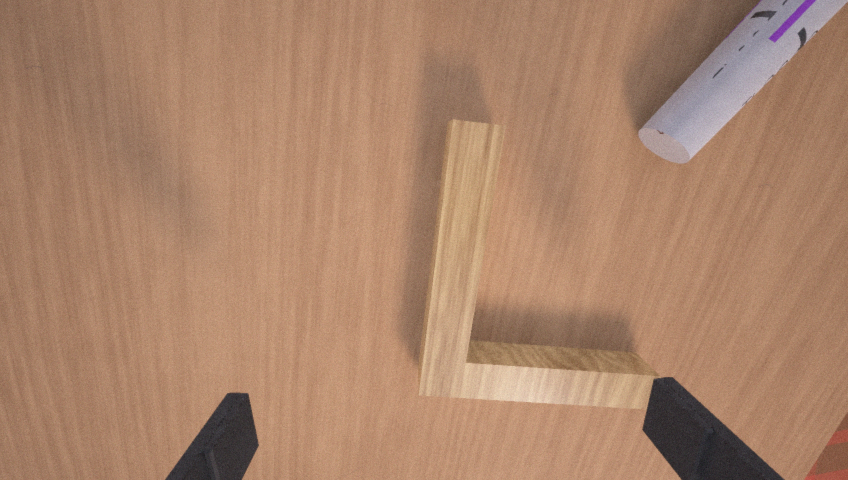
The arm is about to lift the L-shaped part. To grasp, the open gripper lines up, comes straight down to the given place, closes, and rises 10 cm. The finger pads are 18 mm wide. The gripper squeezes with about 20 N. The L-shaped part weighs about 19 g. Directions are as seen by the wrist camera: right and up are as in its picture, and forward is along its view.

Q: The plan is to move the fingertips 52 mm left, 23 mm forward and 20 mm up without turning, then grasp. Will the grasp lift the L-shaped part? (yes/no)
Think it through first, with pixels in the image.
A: Open fingertips: (135, 324) and (453, 314)
Their height above the table: 6 mm
Way in: a finger hits the L-shaped part at (461, 303).
Answer: no
